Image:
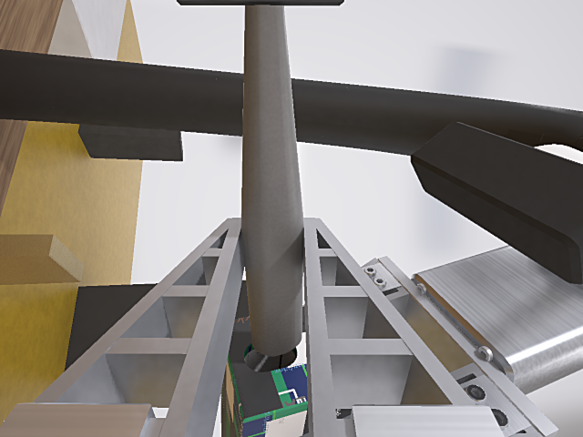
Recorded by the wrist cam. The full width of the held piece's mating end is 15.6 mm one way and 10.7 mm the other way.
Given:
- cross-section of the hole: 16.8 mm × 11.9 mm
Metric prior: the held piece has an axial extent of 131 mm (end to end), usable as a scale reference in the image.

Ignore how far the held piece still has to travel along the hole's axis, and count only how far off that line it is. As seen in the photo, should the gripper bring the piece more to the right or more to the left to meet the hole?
It should bring it more to the left.
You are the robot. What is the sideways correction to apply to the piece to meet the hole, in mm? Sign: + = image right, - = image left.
-2 mm
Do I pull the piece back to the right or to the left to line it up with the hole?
left
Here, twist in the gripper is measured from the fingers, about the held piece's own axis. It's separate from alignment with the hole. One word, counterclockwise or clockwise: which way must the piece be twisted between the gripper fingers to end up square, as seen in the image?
clockwise
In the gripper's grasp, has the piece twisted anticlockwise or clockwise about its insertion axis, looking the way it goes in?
Anticlockwise
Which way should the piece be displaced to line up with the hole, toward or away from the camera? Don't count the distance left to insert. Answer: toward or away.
toward
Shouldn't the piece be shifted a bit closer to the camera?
Yes
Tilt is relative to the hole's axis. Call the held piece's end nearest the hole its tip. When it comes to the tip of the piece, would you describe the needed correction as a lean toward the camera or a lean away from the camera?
Toward
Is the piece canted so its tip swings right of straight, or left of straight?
Right
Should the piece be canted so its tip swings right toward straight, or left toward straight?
Left
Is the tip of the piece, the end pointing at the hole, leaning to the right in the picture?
Yes
